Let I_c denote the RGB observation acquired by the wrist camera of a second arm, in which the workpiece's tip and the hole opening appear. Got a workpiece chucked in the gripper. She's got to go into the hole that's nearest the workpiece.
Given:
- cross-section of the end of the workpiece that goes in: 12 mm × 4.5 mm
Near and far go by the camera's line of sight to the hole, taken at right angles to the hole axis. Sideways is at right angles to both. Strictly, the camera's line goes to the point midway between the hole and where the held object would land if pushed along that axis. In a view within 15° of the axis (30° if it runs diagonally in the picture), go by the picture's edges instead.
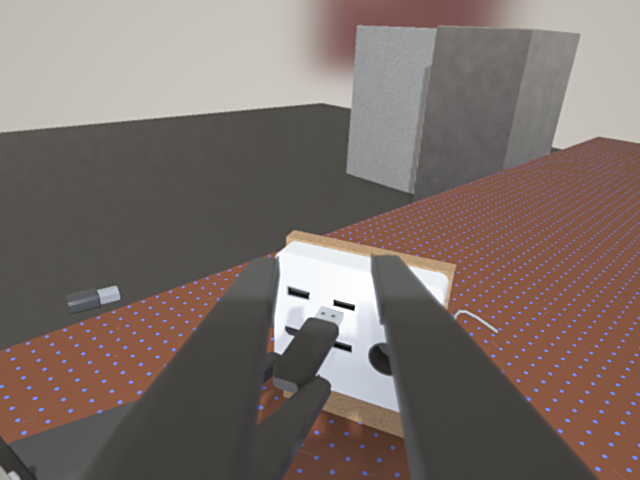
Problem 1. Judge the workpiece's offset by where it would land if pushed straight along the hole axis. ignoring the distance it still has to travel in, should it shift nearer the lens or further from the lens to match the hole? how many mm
nearer the lens, 4 mm

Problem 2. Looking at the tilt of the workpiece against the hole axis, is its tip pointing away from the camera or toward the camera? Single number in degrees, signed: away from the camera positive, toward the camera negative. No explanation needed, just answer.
-4.8

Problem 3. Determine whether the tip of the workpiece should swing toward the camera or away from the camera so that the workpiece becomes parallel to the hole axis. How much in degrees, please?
Away, 4.8°

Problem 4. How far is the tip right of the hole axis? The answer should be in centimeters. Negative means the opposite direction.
-0.3
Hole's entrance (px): (344, 305)
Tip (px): (332, 311)
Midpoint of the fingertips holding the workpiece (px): (301, 370)
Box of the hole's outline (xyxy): [332, 298, 356, 312]
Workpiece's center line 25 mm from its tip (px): (311, 343)
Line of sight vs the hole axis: 36.3°
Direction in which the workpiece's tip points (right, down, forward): [0.39, -0.45, 0.81]
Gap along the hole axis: 0.5 cm
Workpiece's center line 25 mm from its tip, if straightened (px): (312, 339)
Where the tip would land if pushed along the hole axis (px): (335, 307)
